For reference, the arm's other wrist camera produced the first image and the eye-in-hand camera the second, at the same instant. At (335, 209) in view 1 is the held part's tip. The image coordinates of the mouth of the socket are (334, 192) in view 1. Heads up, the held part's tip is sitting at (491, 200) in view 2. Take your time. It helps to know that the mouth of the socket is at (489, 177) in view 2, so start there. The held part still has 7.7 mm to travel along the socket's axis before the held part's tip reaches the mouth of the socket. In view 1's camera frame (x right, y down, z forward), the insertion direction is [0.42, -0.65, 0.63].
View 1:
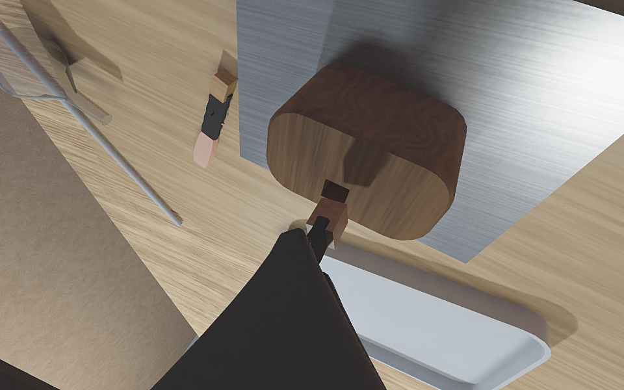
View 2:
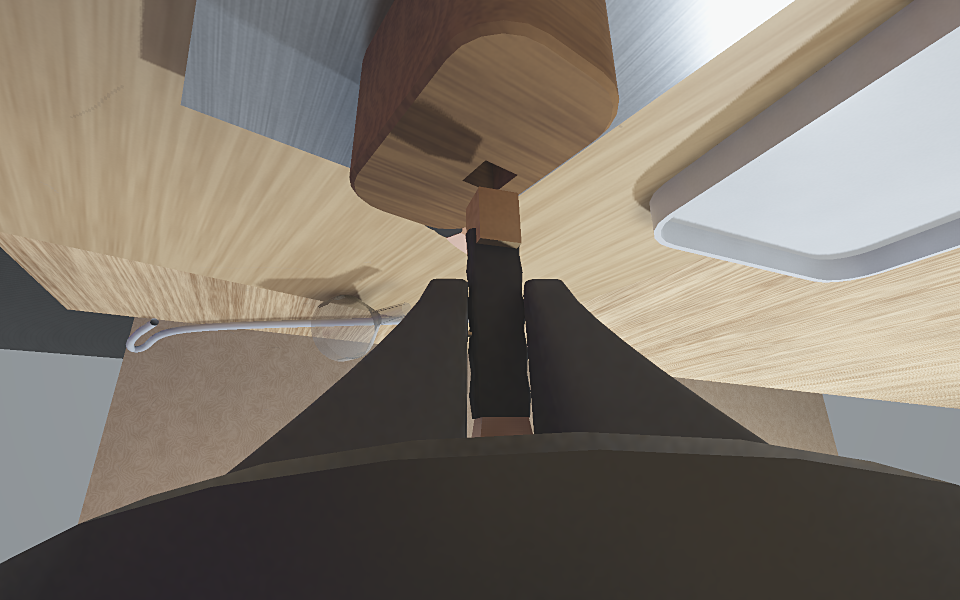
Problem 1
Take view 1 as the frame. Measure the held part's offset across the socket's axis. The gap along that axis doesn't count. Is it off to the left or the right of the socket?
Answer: right

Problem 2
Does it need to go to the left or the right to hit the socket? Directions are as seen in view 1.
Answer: left
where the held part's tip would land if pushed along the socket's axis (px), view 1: (344, 192)

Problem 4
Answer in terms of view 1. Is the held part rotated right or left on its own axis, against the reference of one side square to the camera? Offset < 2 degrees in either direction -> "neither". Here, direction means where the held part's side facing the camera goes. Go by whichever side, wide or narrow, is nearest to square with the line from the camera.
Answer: left

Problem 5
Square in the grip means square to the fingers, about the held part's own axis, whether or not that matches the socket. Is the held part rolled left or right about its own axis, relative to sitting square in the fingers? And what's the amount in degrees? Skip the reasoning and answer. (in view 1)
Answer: 18 degrees right
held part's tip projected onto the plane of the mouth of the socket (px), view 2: (490, 167)

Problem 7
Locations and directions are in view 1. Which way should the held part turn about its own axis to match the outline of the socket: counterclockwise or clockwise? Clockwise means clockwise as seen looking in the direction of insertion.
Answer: clockwise

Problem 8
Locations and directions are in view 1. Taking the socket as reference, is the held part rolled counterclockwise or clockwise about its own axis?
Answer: counterclockwise
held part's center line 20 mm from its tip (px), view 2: (495, 296)
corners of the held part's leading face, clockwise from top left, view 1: (321, 196), (347, 203), (348, 221), (324, 214)
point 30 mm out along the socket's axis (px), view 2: (491, 314)
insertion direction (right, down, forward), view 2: [0.00, -0.94, 0.35]
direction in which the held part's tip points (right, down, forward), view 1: [0.43, -0.67, 0.60]

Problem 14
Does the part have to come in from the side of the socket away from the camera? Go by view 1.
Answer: No

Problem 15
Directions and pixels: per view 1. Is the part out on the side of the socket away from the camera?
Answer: No

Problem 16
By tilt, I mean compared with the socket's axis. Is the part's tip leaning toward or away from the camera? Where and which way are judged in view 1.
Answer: It's leaning toward the camera.
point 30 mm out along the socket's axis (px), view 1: (290, 268)
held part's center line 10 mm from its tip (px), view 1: (321, 234)
